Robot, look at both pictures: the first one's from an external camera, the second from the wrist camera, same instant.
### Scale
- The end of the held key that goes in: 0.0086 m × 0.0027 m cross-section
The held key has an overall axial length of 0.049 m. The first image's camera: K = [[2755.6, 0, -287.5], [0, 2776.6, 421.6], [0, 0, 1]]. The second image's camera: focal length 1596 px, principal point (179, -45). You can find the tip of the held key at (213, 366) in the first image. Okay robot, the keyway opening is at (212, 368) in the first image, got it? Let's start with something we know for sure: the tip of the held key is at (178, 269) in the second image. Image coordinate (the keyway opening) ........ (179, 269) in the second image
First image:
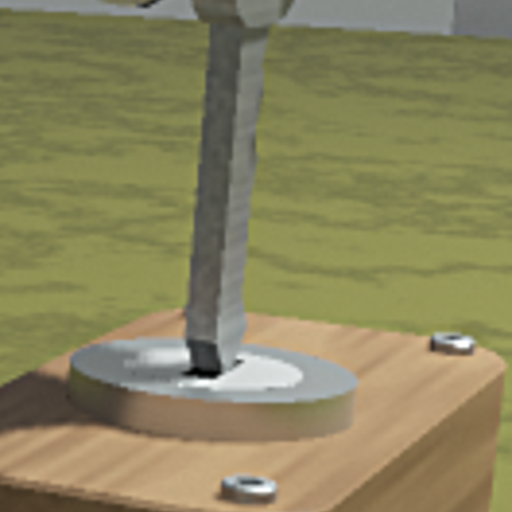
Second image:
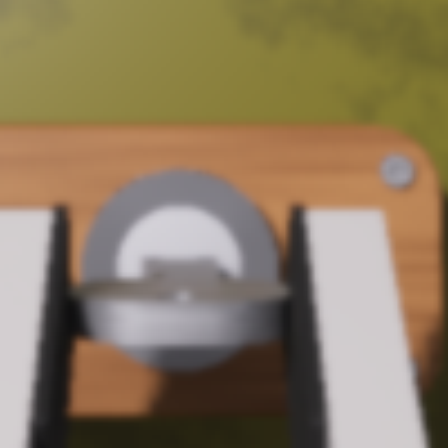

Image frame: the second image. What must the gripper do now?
It's lined up and straight, so guide it straight in.

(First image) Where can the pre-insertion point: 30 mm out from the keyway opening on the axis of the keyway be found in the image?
(244, 0)

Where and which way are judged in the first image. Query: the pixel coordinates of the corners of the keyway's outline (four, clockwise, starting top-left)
(178, 375), (212, 357), (246, 361), (213, 381)

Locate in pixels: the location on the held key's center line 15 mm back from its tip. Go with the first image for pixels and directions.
(229, 185)

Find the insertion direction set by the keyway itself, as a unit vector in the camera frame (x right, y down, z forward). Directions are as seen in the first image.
[-0.04, 0.97, 0.24]

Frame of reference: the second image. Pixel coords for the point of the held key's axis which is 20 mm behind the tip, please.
(178, 287)

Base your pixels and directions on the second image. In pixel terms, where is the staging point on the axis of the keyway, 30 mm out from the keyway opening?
(179, 299)

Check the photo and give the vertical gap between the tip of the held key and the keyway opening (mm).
0.2

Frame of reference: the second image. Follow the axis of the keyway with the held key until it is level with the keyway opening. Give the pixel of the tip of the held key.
(178, 269)

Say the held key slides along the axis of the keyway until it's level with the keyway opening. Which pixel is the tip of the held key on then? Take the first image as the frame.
(213, 368)
